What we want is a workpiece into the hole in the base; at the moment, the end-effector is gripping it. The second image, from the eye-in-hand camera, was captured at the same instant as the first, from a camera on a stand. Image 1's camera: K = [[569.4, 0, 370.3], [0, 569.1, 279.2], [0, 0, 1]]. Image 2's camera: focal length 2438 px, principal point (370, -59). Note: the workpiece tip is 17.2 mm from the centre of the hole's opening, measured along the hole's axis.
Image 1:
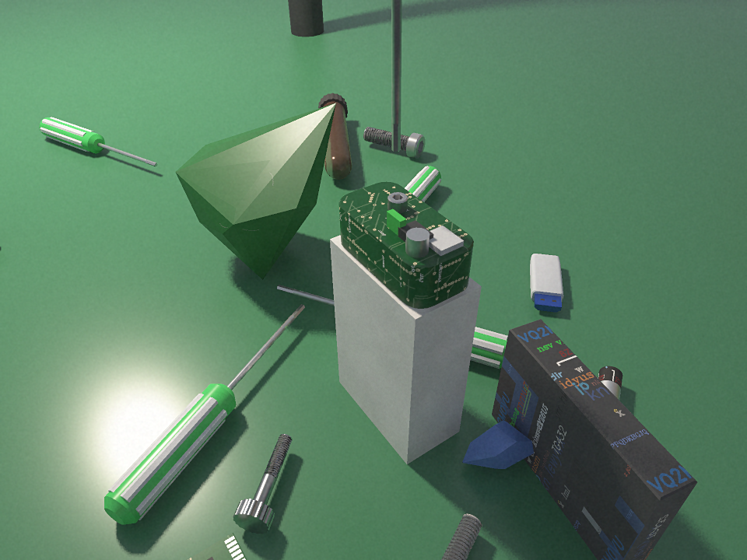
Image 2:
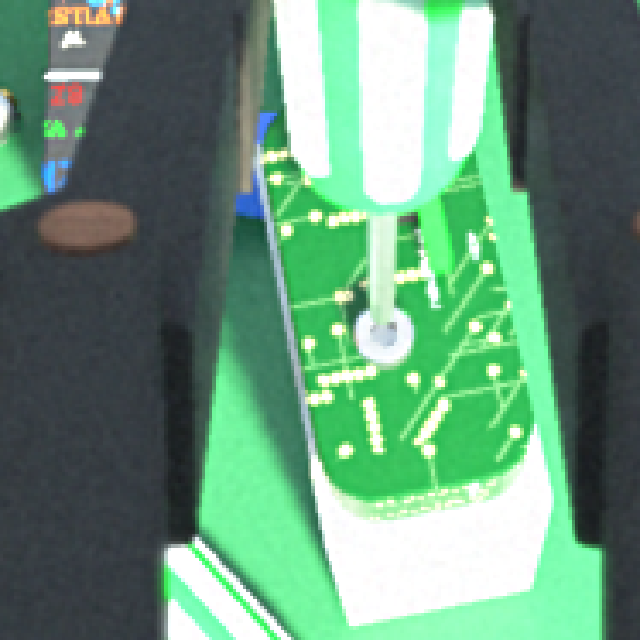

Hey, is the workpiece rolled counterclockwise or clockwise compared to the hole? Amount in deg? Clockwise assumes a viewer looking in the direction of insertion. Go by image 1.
Can't tell exactly from this view: somewhere between 29 degrees clockwise and 3 degrees counterclockwise. I'd look again from closer, or from another side.
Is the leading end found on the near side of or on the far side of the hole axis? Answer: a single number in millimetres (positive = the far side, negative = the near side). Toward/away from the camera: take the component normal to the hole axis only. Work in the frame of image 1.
1.6
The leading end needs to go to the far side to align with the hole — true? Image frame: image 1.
no
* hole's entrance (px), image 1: (397, 196)
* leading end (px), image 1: (396, 150)
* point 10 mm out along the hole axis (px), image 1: (398, 171)
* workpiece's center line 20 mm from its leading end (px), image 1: (396, 91)
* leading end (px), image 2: (381, 313)
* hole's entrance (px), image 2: (383, 331)
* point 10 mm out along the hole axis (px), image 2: (381, 312)
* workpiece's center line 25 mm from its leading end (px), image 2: (381, 256)
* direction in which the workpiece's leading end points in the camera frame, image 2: [0.01, 0.38, 0.92]
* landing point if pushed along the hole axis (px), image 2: (385, 346)
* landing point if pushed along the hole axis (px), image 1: (395, 194)
